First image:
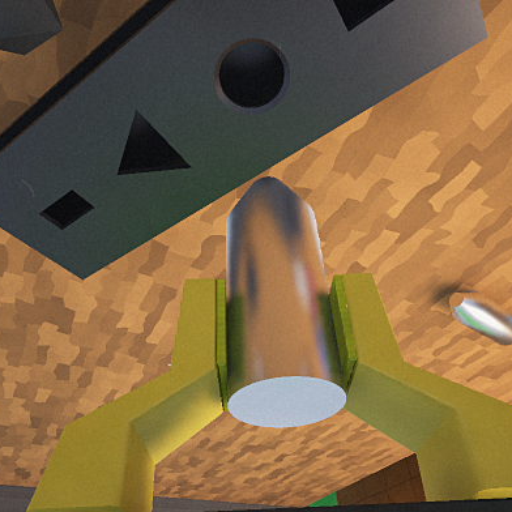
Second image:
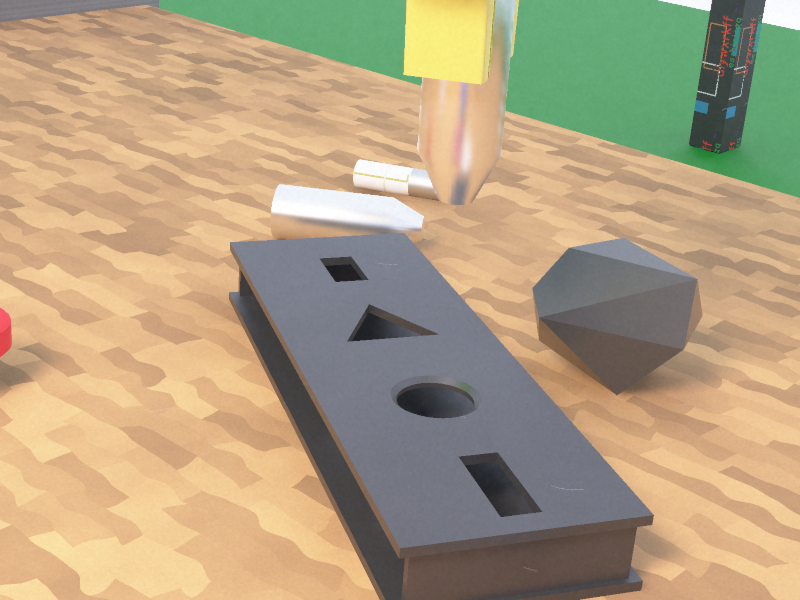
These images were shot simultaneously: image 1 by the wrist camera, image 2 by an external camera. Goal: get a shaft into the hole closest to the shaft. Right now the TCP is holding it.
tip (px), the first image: x=267, y=191
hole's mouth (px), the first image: x=252, y=79
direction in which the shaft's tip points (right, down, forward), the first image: [-0.04, -0.81, 0.58]
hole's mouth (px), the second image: x=435, y=396
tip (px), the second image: x=455, y=199
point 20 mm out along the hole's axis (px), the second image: x=440, y=340
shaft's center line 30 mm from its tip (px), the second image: x=463, y=101
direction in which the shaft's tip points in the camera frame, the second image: [-0.06, 0.92, 0.38]
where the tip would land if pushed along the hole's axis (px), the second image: x=437, y=398
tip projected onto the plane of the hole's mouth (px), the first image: x=254, y=76
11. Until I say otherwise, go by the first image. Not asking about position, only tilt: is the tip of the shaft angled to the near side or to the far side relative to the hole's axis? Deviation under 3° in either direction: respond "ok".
ok
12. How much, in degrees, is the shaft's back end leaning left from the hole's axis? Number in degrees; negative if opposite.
1
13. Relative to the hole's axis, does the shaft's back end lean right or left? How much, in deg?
left, 1°
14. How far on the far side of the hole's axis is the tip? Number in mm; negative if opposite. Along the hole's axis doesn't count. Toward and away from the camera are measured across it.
-1
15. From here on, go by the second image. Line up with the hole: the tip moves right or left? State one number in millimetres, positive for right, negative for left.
-1
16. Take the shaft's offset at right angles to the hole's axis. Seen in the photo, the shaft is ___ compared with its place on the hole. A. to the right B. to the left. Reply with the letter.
A
